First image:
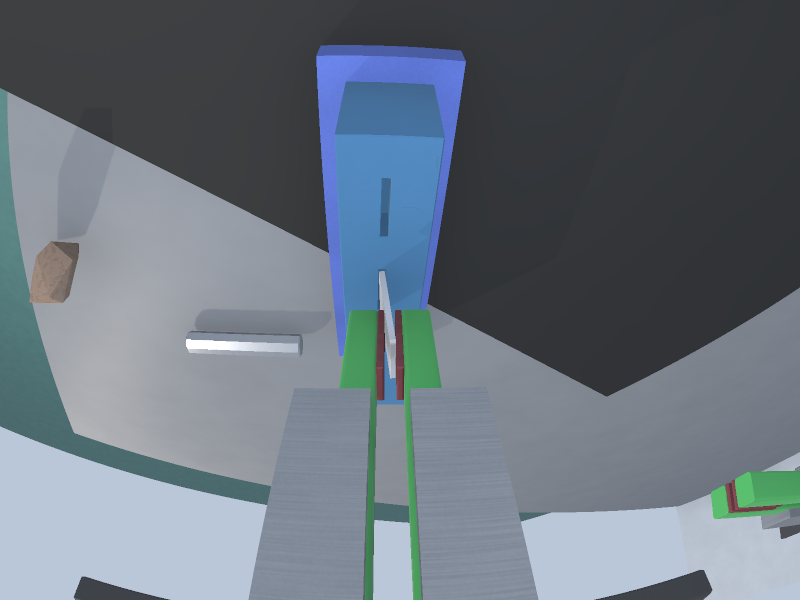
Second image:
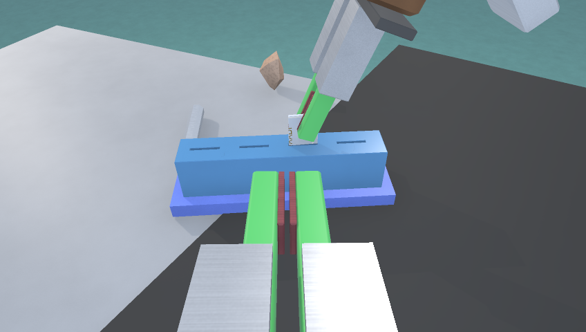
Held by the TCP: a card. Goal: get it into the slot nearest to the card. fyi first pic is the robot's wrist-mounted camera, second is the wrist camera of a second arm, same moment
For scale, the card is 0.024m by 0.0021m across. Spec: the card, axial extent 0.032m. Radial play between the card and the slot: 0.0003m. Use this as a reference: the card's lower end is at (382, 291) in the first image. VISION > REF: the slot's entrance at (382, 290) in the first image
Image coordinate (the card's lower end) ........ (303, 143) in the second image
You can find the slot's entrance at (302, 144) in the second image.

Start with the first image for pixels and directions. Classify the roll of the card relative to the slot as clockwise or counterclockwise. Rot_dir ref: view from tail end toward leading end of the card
Counterclockwise
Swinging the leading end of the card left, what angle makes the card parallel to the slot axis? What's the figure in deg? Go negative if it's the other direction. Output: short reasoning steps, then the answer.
Leading end at (382, 291)
30 mm back along its center line: (392, 357)
If it were straight, that would be at (381, 357)
The difference has a component of 10.8 px right
At about 2.86 px/mm, that's 10.8 / 2.86 = 3.8 mm
Its tail end leans asin(3.8 / 30) = 7° that way, so its leading end points left
Answer: -7
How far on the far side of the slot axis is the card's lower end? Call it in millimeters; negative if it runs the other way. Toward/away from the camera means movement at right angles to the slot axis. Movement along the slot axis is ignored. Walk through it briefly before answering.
The first image: leading end at (382, 291), slot at (382, 290)
The second image: leading end at (303, 143), slot at (302, 144)
Let g be the gap along the axis, d the offset away from the first image's camera, and s the offset to the right in the first image
s ≈ 0.0 mm
In the first image it looks 0.2 mm out along the axis: 0.77 g + 0.64 d = 0.2
In the second image it looks 0.2 mm across the axis (right is positive): -1.0 d + 0.1 s = 0.2
Solving: g = 0.4 mm, d = -0.2 mm
Answer: -0.2
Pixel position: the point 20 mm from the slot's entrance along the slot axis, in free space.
(381, 333)
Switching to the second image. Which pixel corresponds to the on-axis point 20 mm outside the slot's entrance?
(303, 124)
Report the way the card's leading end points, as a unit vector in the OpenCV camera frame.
[0.01, 0.68, 0.74]
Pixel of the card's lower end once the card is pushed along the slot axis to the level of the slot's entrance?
(303, 144)
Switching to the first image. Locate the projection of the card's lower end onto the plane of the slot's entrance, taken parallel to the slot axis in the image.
(382, 290)
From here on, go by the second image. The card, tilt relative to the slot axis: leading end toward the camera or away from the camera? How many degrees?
7° away
